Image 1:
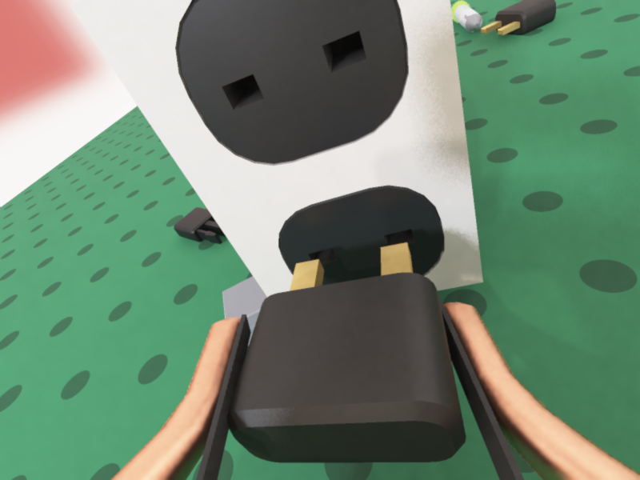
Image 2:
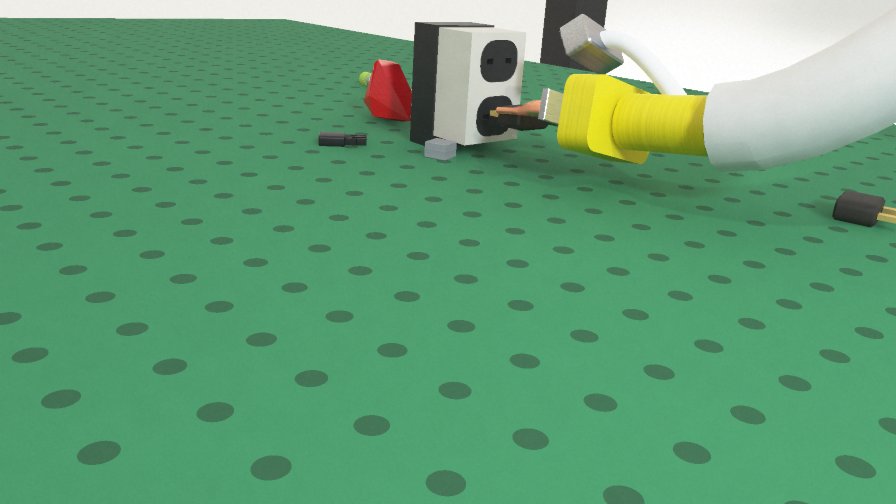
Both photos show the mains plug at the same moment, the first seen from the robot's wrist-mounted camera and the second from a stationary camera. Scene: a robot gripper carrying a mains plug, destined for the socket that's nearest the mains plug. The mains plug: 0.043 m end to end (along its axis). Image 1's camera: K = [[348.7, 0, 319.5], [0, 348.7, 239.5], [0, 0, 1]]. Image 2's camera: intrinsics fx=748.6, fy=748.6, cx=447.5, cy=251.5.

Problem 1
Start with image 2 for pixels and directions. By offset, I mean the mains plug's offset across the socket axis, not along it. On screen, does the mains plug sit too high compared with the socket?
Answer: Yes

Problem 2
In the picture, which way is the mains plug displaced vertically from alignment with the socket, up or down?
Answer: Up

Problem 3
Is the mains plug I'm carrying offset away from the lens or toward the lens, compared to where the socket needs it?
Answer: It's offset toward the lens.

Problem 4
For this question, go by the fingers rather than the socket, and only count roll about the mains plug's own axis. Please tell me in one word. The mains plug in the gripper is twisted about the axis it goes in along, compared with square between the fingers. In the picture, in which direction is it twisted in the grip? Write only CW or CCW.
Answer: CCW

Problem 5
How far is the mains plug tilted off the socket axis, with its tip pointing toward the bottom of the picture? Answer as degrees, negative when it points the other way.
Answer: 0

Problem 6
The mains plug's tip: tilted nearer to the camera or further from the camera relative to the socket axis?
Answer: further

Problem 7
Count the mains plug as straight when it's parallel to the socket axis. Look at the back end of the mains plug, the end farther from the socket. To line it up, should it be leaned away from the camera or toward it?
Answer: Away
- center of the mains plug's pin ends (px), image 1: (351, 258)
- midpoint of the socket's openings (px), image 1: (360, 248)
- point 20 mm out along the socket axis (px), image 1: (362, 304)
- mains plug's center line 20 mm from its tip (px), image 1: (346, 323)
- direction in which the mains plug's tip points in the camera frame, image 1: [0.12, -0.63, 0.77]
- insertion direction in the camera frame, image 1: [0.06, -0.63, 0.77]
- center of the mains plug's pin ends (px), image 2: (501, 111)
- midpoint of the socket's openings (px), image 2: (494, 116)
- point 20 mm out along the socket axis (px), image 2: (510, 120)
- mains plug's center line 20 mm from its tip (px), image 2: (516, 115)
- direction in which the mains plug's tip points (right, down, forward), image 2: [-0.60, -0.30, 0.75]
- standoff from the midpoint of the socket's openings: 9.4 mm
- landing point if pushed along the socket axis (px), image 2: (494, 110)
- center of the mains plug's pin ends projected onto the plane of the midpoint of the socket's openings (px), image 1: (350, 234)

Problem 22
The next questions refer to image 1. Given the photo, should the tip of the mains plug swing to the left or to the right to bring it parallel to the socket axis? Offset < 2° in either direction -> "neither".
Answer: left

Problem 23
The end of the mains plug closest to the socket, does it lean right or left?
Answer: It leans right.
